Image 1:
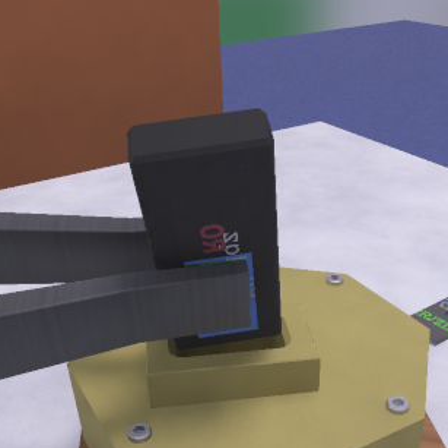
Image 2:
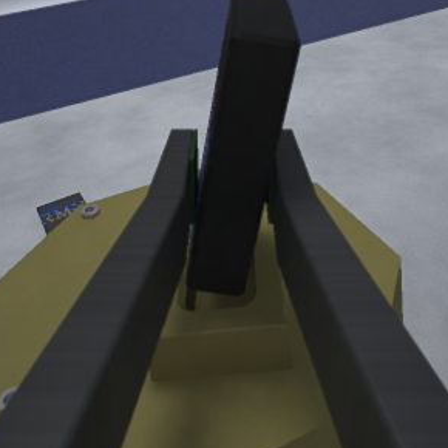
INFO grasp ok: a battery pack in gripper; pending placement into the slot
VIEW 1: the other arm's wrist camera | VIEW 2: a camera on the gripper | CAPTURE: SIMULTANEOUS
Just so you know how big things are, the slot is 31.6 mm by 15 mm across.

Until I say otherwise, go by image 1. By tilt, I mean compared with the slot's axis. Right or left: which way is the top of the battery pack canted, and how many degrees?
Left, 3 degrees
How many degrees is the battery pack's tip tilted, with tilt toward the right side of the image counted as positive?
3°
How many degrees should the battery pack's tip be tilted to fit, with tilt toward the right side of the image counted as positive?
-3°
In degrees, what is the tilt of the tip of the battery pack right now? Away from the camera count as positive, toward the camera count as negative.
+16°
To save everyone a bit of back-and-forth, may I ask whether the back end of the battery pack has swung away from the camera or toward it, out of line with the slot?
Toward
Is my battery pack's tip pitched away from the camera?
Yes.
